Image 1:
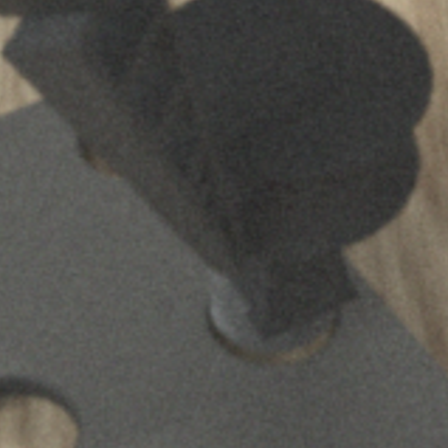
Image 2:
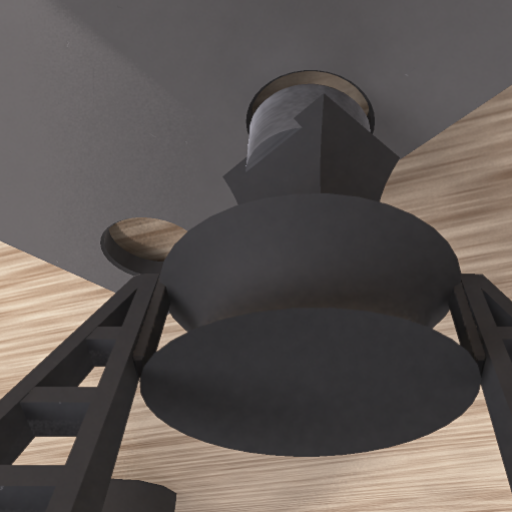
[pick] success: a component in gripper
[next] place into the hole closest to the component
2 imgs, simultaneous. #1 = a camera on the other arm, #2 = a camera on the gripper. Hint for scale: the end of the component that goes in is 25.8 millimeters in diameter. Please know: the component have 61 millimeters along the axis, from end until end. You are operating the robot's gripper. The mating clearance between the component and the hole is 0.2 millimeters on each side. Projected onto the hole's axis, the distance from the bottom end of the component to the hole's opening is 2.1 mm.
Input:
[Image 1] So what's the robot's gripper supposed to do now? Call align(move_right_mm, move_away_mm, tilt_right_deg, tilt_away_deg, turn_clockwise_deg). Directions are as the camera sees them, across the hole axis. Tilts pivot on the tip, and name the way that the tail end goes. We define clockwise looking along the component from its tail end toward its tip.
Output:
align(0.0, 0.1, 0, 0, 0)
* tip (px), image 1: (272, 306)
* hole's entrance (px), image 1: (272, 312)
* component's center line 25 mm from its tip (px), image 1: (276, 222)
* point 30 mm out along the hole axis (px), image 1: (276, 210)
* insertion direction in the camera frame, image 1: [0.06, 0.58, 0.81]
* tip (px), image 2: (309, 132)
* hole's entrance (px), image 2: (310, 125)
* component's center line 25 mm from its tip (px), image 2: (309, 219)
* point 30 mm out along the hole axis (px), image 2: (310, 230)
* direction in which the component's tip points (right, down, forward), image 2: [0.00, -0.79, 0.61]
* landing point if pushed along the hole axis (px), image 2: (309, 125)
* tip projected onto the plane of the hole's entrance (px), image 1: (272, 313)
